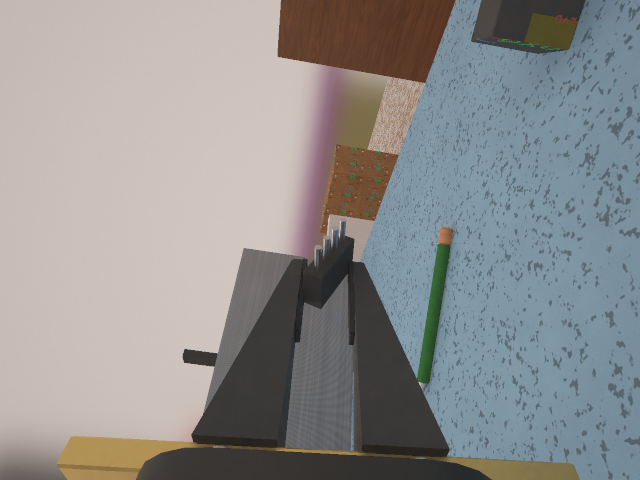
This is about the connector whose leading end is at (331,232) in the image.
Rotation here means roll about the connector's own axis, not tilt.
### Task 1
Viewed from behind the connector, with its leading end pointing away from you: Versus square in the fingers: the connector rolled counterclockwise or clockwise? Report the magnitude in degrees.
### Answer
26° counterclockwise
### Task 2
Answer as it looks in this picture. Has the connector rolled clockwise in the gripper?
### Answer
Yes
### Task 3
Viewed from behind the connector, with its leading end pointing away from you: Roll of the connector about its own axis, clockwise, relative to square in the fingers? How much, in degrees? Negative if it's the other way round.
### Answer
-26
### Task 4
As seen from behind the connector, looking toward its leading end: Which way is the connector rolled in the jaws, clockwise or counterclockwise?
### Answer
Counterclockwise
